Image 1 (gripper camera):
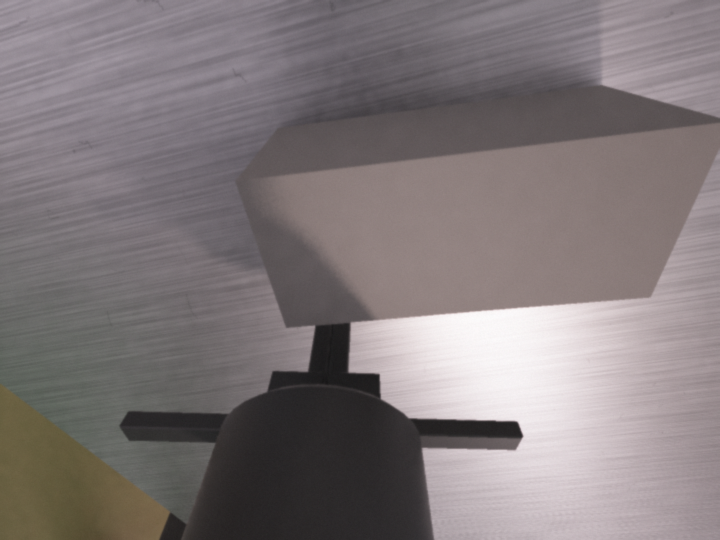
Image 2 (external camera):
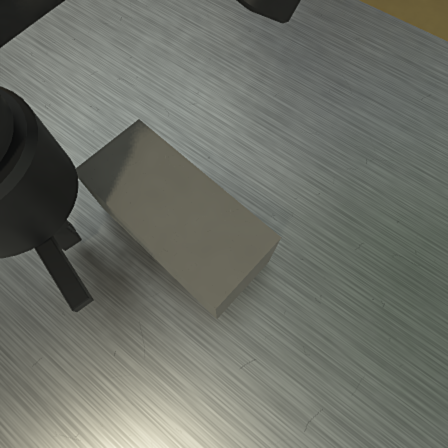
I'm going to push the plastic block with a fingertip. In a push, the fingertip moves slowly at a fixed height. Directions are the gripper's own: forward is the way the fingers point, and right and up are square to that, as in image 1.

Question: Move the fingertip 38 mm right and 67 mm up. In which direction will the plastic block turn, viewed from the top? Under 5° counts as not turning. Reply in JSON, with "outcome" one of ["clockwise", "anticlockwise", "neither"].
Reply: {"outcome": "clockwise"}

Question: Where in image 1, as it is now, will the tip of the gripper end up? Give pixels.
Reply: [443, 171]

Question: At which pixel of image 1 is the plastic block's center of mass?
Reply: [446, 204]

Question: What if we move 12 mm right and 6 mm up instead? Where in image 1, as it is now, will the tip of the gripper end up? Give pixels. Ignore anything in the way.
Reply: [361, 306]

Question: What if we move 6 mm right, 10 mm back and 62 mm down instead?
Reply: [347, 412]

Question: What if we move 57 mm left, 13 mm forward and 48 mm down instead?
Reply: [236, 359]

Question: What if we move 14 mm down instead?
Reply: [335, 336]

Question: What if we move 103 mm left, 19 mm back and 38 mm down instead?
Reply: [115, 396]
